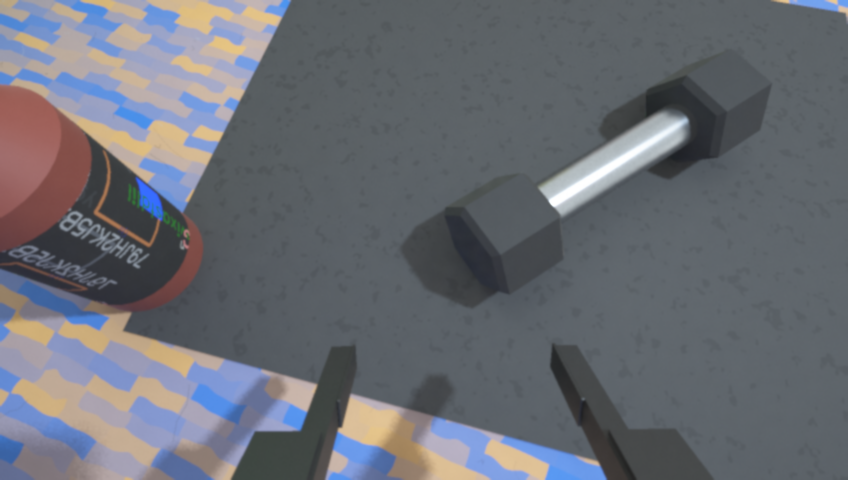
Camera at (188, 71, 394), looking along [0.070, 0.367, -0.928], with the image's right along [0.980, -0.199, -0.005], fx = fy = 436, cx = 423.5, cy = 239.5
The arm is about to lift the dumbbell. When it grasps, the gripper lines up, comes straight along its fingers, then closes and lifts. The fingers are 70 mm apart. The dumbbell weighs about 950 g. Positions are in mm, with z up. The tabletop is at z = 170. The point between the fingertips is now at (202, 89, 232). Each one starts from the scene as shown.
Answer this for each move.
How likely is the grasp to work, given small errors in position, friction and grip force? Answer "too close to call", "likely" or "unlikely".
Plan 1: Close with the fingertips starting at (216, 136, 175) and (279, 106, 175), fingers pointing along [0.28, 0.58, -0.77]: unlikely
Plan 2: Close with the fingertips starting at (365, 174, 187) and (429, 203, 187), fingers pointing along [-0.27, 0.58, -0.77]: unlikely
